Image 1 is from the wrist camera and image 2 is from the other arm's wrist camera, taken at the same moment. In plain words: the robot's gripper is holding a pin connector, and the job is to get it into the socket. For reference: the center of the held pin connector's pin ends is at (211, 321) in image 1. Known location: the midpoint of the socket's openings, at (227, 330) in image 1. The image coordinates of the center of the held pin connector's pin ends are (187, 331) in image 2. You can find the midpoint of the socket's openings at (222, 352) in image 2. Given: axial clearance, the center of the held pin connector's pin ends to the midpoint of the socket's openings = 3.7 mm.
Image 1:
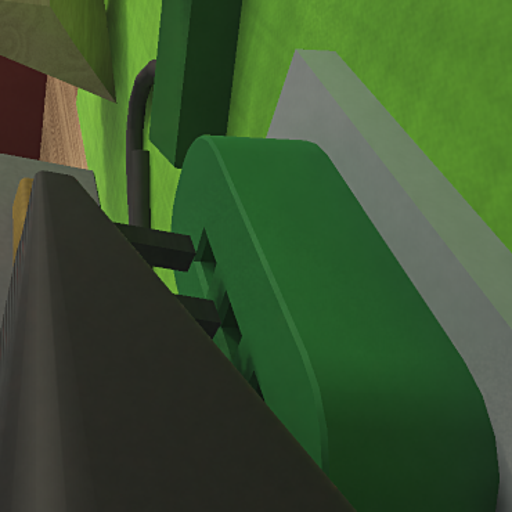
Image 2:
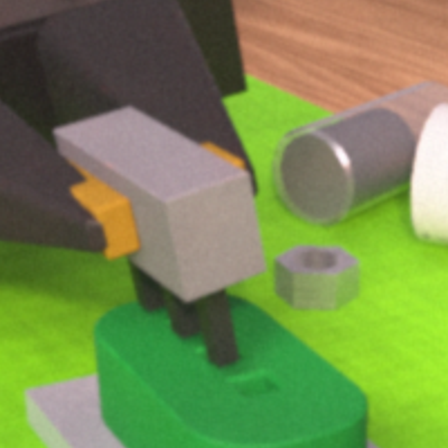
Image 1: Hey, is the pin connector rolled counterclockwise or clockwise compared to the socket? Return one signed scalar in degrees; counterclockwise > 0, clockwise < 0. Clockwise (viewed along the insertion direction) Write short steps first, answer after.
Across its leading end, its midline runs from (185, 245) to (247, 424)
Matched to the socket, that would run from (187, 241) to (244, 428)
So it's rolled about 3° counterclockwise
So: 3

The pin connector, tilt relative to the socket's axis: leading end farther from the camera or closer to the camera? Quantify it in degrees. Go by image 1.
7 deg farther

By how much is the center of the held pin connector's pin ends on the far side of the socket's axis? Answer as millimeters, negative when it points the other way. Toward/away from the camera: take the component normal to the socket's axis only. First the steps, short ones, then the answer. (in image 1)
Image 1: leading end at (211, 321), socket at (227, 330)
Image 2: leading end at (187, 331), socket at (222, 352)
Let g be the gap along the axis, d the offset away from image 1's camera, and s the offset downward in image 1
s ≈ -1.0 mm
In image 1 it looks 1.7 mm out along the axis: 0.94 g + 0.34 d = 1.7
In image 2 it looks -5.4 mm across the axis (right is positive): 0.97 d + 0.25 s = -5.4
Solving: g = 3.7 mm, d = -5.3 mm
So: -5.3

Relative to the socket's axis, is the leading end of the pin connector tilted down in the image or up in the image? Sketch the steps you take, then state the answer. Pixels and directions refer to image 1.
Leading end at (211, 321)
20 mm back along its center line: (56, 295)
If it were straight, that would be at (51, 313)
The difference has a component of 17.8 px up in the image
At about 8.54 px/mm, that's 17.8 / 8.54 = 2.1 mm
Its tail end leans asin(2.1 / 20) = 6° that way, so its leading end points down in the image
So: down

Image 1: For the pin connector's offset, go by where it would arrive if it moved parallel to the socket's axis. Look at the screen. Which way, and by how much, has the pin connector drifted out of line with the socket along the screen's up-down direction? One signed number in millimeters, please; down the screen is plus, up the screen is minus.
-1.0 mm
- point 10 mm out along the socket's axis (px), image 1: (151, 326)
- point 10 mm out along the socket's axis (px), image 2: (220, 294)
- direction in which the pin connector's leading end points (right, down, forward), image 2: [0.06, 0.81, 0.58]
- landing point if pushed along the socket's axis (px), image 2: (188, 352)
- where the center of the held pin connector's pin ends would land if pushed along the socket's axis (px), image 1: (241, 322)
